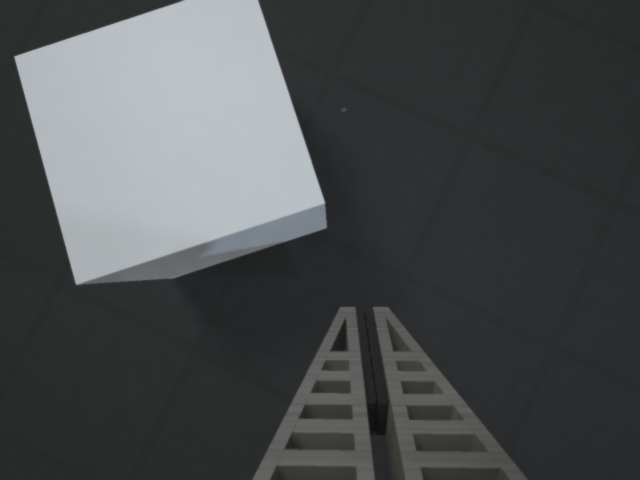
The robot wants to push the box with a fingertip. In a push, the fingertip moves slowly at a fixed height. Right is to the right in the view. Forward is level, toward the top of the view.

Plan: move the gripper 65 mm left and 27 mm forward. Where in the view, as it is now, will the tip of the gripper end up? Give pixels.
[152, 231]

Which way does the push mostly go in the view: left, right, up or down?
left

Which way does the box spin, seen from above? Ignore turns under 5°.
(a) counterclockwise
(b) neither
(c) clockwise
c

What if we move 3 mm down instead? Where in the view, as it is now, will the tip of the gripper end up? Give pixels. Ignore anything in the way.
[362, 320]

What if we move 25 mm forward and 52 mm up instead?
[389, 213]
